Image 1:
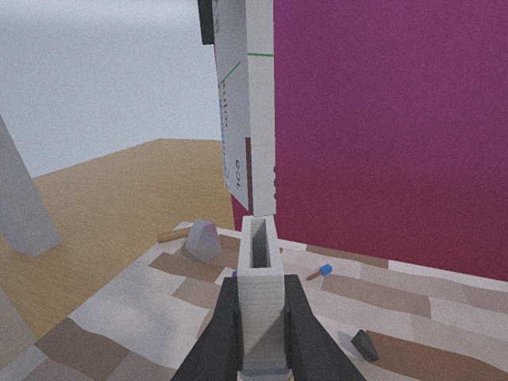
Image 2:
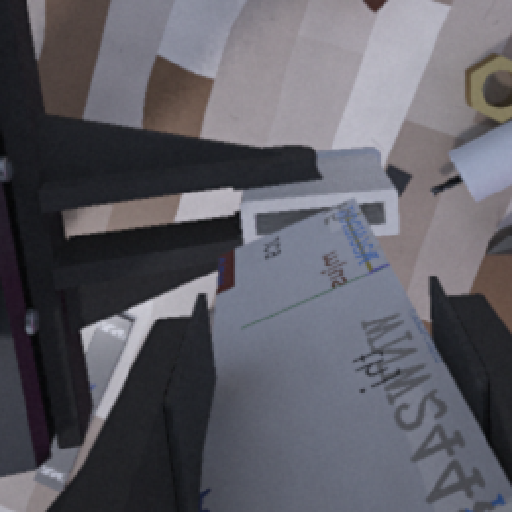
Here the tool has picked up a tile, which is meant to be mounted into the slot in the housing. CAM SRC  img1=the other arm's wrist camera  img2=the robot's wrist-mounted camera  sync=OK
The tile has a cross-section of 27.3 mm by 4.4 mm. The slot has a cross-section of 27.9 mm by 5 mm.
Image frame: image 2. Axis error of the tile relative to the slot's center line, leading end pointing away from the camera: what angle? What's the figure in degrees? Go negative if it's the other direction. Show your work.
Leading end at (291, 236)
50 mm back along its center line: (332, 436)
If it were straight, that would be at (309, 435)
The difference has a component of 6.1 px away from the camera
At about 8.44 px/mm, that's 6.1 / 8.44 = 0.7 mm
Its back end leans asin(0.7 / 50) = 1° that way, so its leading end points toward the camera
Answer: -1
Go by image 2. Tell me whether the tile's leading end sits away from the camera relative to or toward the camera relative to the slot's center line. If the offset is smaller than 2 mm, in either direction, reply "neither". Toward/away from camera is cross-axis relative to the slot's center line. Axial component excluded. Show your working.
Image 2: leading end at (291, 236), slot at (320, 218)
Image 1: leading end at (244, 197), slot at (259, 238)
Let g be the gap along the axis, d the offset away from image 2's camera, and s the offset to the right in image 2
s ≈ -6.4 mm
In image 2 it looks 2.0 mm out along the axis: 0.38 g + 0.92 d + 0.06 s = 2.0
In image 1 it looks 9.6 mm out along the axis: 0.88 g + 0.04 d + 0.47 s = 9.6
Solving: g = 14.5 mm, d = -3.4 mm
Answer: Toward
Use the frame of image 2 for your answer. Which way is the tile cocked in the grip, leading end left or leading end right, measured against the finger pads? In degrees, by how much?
5° left
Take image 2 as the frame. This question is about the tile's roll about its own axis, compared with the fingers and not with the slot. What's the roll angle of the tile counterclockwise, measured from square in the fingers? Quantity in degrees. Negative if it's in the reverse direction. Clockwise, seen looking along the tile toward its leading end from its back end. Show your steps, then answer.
Across its leading end, its midline runs from (223, 265) to (358, 207)
Square in the fingers, that would run from (217, 244) to (363, 228)
So it's rolled about 18° counterclockwise
Answer: +18
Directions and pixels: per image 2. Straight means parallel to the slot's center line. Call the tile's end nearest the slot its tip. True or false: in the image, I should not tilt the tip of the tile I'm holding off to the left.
True
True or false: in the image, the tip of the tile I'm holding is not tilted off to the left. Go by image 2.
False
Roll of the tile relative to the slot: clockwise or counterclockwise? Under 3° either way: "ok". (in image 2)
Counterclockwise
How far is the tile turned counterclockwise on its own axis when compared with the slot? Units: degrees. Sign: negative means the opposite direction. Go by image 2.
+18
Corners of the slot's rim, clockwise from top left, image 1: (250, 218), (265, 218), (271, 267), (249, 268)
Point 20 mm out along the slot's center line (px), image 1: (255, 168)
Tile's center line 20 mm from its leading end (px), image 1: (240, 109)
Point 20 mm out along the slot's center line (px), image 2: (330, 261)
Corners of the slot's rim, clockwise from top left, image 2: (254, 213), (385, 201), (386, 223), (256, 235)
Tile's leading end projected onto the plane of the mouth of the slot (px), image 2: (288, 208)
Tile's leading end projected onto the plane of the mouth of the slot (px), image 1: (248, 251)
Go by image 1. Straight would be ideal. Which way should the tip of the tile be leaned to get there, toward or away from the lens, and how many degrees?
Away from the lens, 3°
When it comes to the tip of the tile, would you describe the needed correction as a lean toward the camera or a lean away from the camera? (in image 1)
Away
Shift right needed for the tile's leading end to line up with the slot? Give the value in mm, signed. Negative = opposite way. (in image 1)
+3.1
